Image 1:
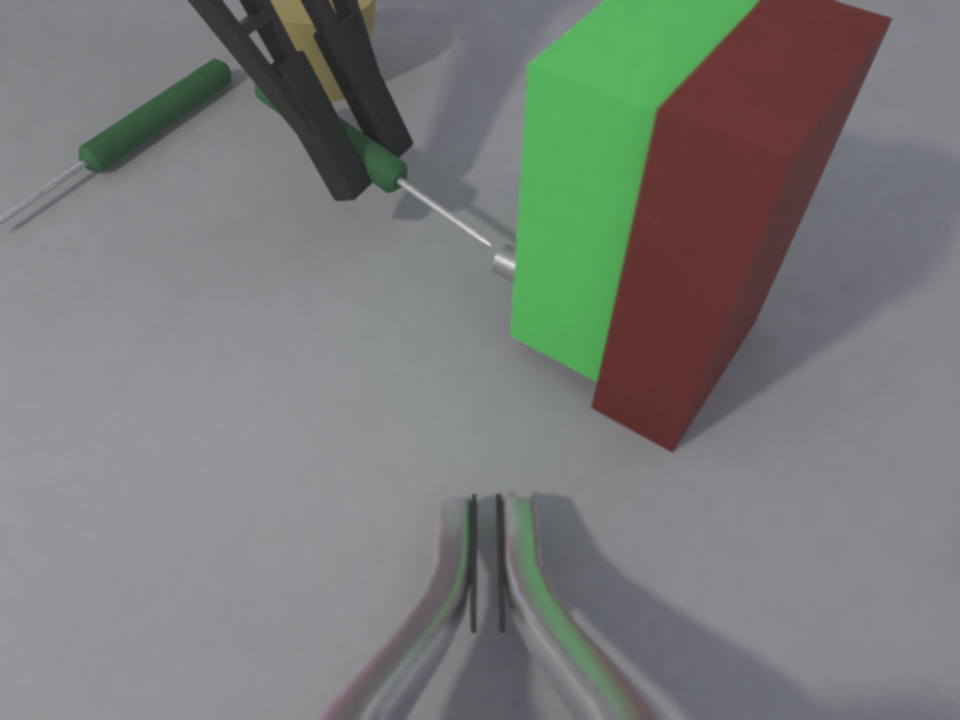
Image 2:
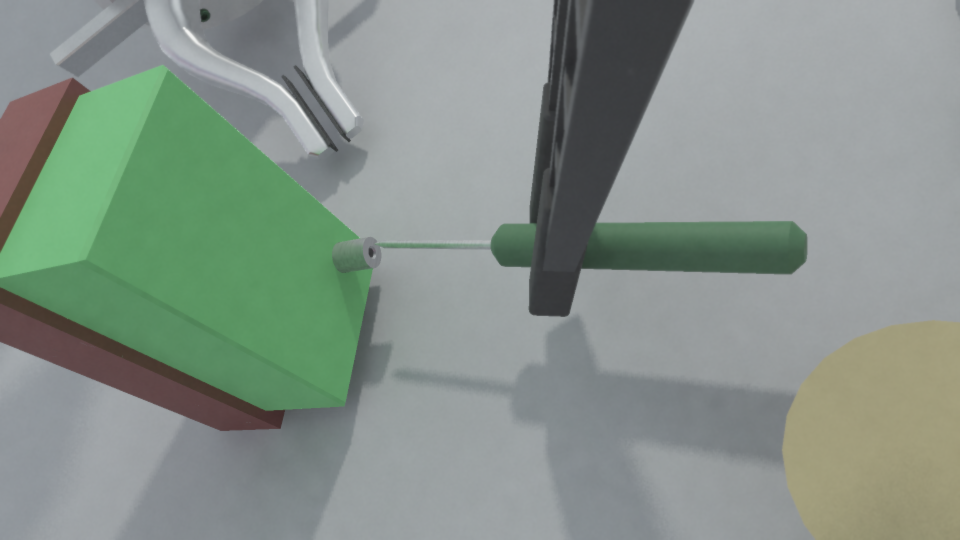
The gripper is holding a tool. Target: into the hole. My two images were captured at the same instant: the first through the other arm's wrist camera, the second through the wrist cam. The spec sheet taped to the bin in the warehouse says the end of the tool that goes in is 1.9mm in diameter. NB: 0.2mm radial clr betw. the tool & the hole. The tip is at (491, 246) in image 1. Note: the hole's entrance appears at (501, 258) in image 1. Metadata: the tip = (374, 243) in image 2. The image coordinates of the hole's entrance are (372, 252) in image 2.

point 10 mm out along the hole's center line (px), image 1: (464, 240)
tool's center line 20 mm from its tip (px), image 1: (430, 202)
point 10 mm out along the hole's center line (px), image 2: (409, 246)
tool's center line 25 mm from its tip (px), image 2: (470, 244)
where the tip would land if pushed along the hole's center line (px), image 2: (365, 245)
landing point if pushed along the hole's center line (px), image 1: (500, 250)
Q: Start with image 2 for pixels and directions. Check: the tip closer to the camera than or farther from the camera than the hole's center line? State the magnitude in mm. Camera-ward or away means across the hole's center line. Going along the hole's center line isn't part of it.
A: 2 mm closer
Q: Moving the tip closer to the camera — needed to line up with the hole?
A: no
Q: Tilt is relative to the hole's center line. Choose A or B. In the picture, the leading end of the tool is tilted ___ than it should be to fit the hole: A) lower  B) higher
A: B
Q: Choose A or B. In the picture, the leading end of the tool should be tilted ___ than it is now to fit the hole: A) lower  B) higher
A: A
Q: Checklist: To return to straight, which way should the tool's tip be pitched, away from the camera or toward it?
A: The tip should be pitched 6.2° toward the camera.
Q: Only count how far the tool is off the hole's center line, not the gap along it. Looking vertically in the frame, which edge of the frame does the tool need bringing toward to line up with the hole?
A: The bottom edge
